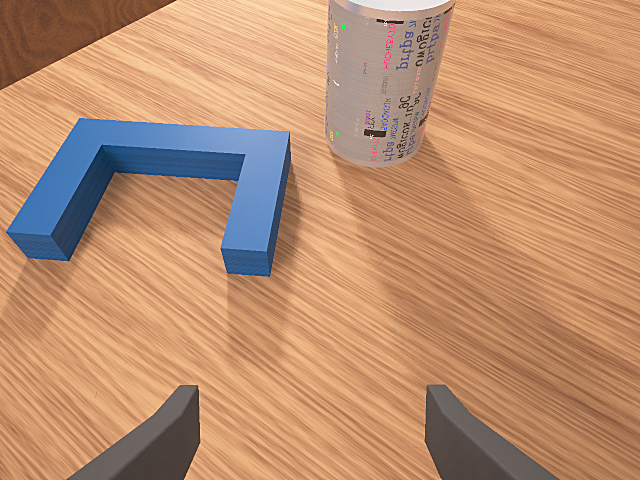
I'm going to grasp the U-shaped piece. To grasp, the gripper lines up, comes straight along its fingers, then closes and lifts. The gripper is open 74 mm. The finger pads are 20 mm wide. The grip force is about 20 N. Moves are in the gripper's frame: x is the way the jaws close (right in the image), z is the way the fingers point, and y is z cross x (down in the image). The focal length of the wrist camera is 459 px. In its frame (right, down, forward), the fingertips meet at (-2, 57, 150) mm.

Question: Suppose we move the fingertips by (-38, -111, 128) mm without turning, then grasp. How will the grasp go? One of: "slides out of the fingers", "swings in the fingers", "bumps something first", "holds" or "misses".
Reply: misses
